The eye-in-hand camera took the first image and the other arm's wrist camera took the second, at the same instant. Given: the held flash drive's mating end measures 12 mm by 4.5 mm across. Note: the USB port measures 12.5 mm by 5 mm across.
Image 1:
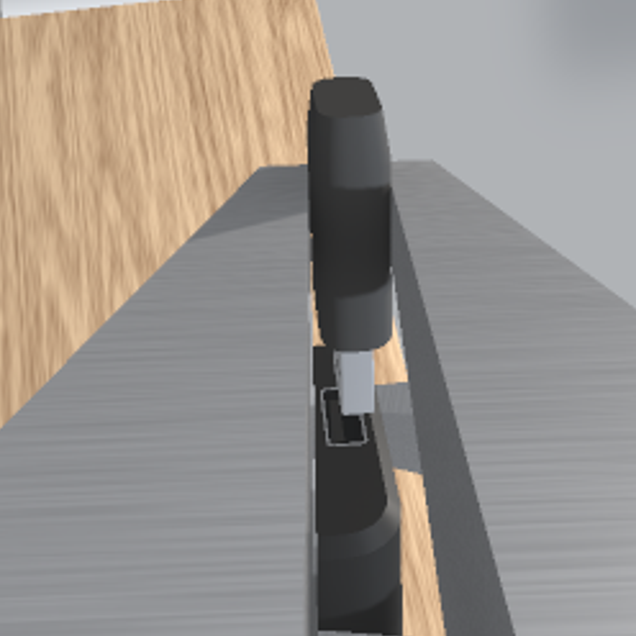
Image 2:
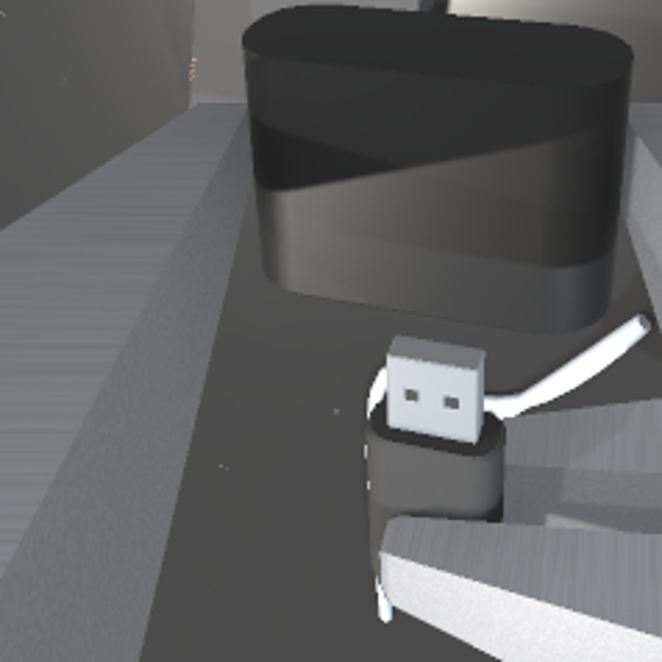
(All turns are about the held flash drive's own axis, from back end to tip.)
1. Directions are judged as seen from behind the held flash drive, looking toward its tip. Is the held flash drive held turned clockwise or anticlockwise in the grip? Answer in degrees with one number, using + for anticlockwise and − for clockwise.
+4
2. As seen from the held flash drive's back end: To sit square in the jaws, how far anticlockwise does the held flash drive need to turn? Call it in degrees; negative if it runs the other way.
-4
